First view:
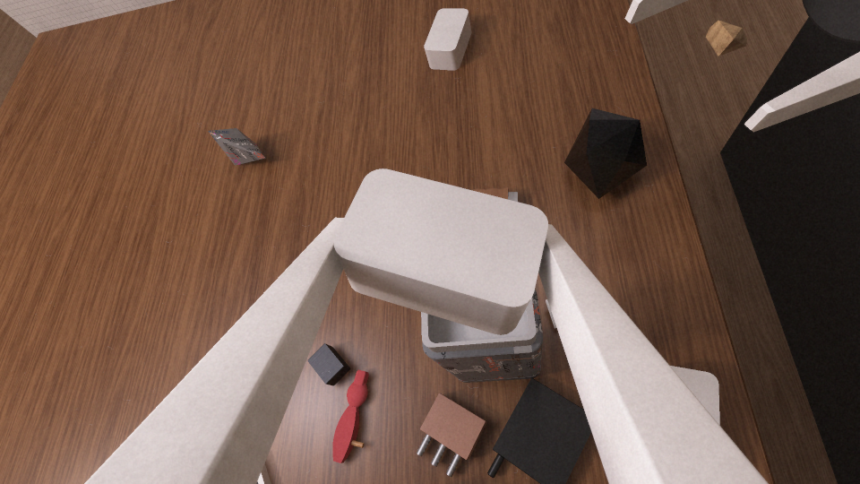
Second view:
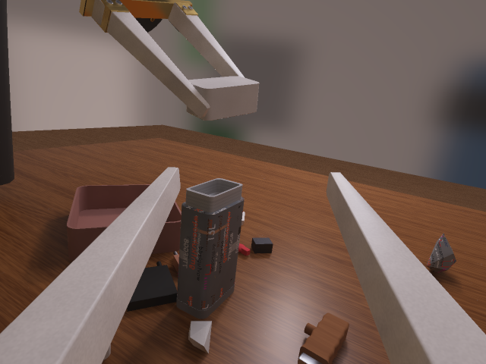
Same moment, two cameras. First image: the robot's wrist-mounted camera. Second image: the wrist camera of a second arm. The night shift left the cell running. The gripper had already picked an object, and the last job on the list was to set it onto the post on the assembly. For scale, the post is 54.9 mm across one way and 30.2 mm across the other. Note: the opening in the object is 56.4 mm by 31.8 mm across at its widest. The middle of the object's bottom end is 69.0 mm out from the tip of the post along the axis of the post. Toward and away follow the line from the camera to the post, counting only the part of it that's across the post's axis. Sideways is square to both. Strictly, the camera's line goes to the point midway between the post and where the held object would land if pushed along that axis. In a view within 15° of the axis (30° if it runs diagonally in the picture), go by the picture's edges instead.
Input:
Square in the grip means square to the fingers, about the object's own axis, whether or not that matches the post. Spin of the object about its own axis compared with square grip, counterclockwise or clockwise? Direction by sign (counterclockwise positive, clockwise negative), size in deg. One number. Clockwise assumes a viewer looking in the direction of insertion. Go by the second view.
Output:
-15
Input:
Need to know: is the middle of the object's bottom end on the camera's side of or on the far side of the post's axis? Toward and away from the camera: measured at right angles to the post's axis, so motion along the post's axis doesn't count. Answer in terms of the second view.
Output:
Far side
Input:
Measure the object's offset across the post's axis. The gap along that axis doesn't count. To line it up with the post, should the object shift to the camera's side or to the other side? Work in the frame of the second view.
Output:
the camera's side
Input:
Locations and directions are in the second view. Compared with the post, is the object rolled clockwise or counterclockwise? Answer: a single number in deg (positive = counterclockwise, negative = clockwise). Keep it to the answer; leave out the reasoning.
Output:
-19
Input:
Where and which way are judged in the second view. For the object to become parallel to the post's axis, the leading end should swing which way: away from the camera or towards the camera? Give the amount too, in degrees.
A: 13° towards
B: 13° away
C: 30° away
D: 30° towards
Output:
A
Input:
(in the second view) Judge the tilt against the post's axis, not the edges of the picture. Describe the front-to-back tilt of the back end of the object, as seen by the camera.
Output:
Leaning toward the camera
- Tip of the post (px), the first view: [475, 312]
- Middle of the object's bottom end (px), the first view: [441, 268]
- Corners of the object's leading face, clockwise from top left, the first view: [379, 208], [534, 250], [513, 340], [343, 288]
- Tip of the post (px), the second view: [216, 186]
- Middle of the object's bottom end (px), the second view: [222, 111]
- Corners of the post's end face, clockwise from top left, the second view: [184, 189], [218, 177], [244, 184], [212, 197]
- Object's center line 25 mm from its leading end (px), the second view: [223, 81]
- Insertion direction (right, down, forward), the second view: [-0.11, 0.95, 0.29]
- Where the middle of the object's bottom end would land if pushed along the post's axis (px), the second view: [216, 185]
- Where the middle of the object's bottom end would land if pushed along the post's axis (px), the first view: [468, 317]
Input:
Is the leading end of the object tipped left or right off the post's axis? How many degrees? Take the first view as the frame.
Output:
Left, 13°
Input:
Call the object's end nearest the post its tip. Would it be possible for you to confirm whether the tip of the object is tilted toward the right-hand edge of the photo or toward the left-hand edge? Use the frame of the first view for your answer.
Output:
It is tilted toward the left-hand edge.
